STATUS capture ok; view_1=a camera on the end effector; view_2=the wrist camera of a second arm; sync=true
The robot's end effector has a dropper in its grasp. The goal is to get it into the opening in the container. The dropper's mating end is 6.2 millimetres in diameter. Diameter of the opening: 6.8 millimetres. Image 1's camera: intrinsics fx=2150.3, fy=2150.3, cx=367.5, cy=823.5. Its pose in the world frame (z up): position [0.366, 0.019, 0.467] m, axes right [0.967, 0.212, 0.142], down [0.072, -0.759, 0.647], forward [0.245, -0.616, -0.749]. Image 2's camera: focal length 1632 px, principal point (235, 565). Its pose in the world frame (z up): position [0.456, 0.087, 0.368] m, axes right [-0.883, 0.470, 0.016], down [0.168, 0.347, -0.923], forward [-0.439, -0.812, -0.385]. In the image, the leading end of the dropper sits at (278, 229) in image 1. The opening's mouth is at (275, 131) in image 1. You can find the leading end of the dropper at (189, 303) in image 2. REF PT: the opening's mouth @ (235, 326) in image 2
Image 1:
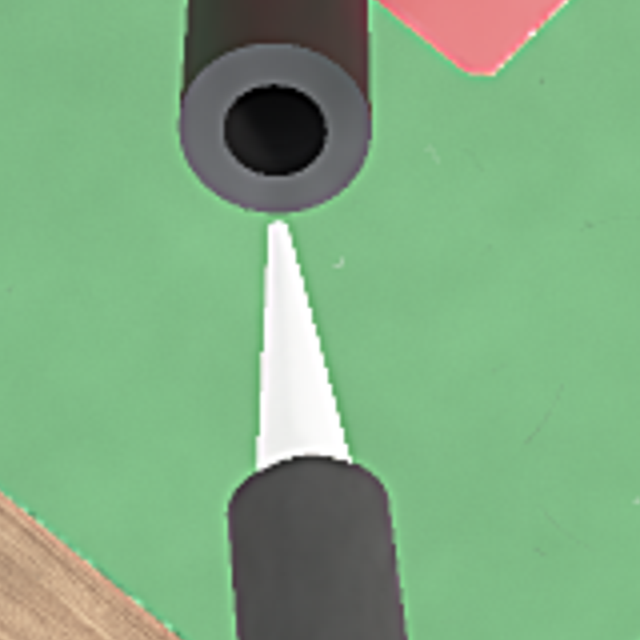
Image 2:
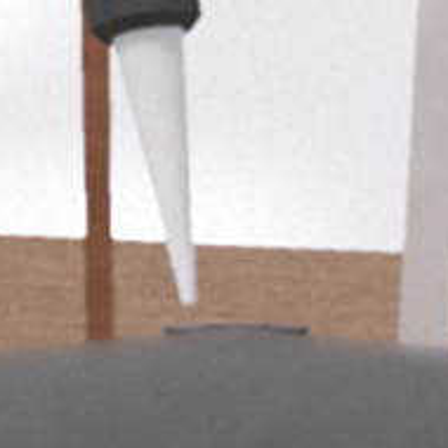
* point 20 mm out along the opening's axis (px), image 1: (271, 323)
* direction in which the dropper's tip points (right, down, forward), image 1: [-0.10, -0.85, 0.52]
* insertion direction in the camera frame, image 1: [-0.02, -0.77, 0.63]
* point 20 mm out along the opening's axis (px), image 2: (235, 86)
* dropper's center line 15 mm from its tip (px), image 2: (163, 131)
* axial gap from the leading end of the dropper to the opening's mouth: 1.9 mm
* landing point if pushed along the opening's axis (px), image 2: (190, 324)
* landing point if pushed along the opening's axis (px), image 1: (278, 212)
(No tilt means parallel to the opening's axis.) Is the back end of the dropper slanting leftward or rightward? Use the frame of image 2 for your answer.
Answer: It slants leftward.
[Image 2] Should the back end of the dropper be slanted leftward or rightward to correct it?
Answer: It should be slanted rightward.
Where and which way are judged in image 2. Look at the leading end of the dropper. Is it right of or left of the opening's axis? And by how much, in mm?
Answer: 4.0 mm left
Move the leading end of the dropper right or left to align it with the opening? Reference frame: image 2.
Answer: right
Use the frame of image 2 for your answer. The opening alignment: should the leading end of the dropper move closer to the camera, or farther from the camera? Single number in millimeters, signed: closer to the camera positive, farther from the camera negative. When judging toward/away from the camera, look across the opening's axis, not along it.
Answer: 4.7
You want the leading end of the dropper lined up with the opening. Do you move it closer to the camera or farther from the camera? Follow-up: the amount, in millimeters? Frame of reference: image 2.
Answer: 4.7 mm closer
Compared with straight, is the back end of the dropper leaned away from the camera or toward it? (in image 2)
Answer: Away from the camera
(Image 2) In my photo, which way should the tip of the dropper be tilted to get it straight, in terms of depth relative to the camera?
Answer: Away from the camera
